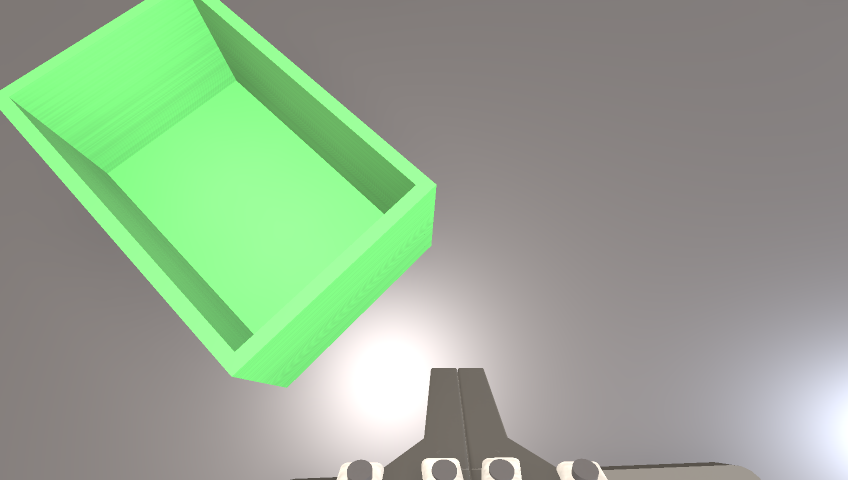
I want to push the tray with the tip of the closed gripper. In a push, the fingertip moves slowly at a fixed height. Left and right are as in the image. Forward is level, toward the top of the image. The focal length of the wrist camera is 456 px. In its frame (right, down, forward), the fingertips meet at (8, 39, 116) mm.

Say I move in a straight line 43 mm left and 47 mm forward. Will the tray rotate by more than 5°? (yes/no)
no

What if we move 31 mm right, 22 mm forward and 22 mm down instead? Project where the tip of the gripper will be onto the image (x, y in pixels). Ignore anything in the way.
(546, 323)

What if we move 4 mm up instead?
(457, 394)

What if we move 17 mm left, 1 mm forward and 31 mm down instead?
(395, 395)

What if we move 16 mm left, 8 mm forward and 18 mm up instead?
(389, 351)

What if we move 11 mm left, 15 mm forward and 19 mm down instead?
(412, 345)
